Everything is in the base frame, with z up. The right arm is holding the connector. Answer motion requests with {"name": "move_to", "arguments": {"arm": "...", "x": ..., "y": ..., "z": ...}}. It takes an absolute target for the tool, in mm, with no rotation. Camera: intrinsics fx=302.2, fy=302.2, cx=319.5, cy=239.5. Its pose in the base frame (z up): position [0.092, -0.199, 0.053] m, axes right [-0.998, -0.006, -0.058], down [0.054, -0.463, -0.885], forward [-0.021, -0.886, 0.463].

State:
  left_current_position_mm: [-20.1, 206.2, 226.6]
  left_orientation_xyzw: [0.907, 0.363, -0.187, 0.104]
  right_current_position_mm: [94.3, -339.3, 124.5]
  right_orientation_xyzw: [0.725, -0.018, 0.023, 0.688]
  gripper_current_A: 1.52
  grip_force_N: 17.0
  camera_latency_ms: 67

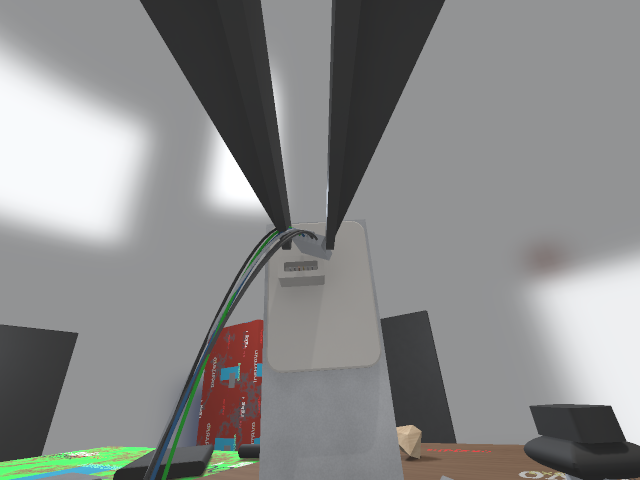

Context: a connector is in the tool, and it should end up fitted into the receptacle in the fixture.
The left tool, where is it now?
[-20.1, 206.2, 226.6]
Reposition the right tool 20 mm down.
{"name": "move_to", "arguments": {"arm": "right", "x": 94.3, "y": -339.3, "z": 104.5}}
